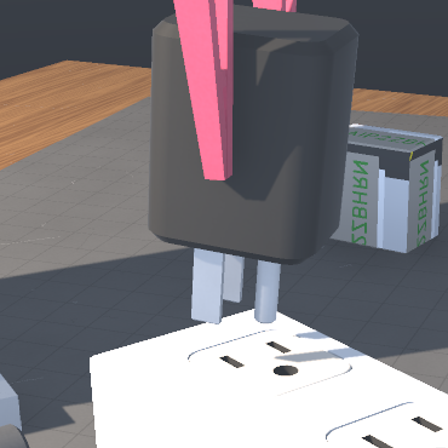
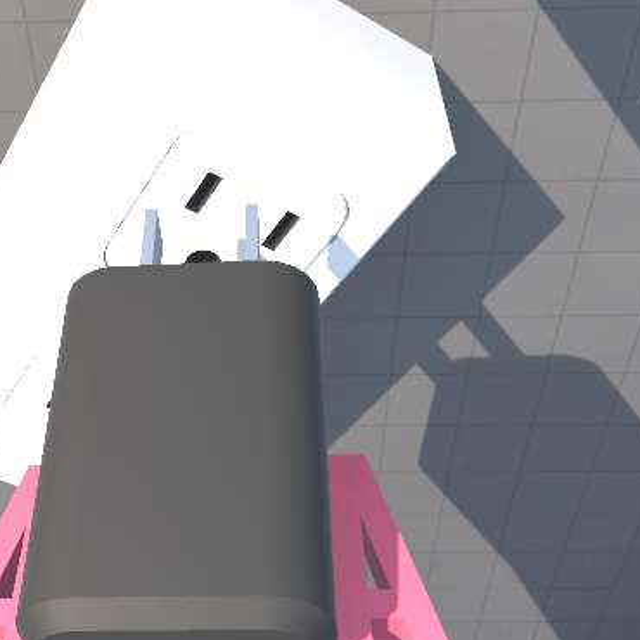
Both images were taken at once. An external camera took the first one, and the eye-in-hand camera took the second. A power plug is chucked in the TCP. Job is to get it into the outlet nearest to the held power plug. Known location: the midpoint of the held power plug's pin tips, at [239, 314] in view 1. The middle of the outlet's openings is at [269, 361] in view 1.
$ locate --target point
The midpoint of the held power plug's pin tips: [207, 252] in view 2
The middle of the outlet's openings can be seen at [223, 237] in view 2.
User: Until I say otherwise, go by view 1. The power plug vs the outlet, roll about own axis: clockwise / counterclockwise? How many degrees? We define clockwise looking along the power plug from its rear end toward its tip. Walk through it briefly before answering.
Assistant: Across its tip, its midline runs from [203, 307] to [275, 322]
Matched to the outlet, that would run from [217, 301] to [261, 329]
So it's rolled about 35° counterclockwise
Final answer: 35° counterclockwise

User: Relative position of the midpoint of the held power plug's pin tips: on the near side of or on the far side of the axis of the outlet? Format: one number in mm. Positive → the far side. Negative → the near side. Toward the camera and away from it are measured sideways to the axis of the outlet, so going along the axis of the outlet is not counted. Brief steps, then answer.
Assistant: View 1: tip at [239, 314], outlet at [269, 361]
View 2: tip at [207, 252], outlet at [223, 237]
Let g be the gap along the axis, d the offset away from view 1's camera, and s the offset to the right in view 1
s ≈ -6.3 mm
In view 1 it looks 10.1 mm out along the axis: 0.91 g + 0.41 d + 0.01 s = 10.1
In view 2 it looks -2.1 mm across the axis (right is positive): 0.91 d + 0.42 s = -2.1
Solving: g = 10.9 mm, d = 0.6 mm
Final answer: 0.6

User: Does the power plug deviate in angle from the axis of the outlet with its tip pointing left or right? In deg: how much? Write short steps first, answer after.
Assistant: Tip at [239, 314]
50 mm back along its center line: [253, 81]
If it were straight, that would be at [233, 78]
The difference has a component of 20.8 px right
At about 5.1 px/mm, that's 20.8 / 5.1 = 4.1 mm
Its rear end leans asin(4.1 / 50) = 5° that way, so its tip points left
Final answer: 5° left

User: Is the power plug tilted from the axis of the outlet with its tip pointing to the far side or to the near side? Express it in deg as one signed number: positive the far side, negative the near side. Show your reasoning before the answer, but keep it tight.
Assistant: Tip at [239, 314]
50 mm back along its center line: [253, 81]
If it were straight, that would be at [233, 78]
The difference has a component of 2.2 px to the near side
At about 1.09 px/mm, that's 2.2 / 1.09 = 2.0 mm
Its rear end leans asin(2.0 / 50) = 2° that way, so its tip points to the far side
Final answer: 2
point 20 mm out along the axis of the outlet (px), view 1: [268, 275]
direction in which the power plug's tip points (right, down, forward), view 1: [-0.05, 0.87, 0.49]
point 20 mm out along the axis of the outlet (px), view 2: [221, 332]
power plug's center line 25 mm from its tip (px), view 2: [200, 401]
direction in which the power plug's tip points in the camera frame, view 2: [0.03, -0.77, 0.64]
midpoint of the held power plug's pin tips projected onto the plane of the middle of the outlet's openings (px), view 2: [209, 202]
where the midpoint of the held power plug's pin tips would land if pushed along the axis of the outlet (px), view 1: [240, 361]
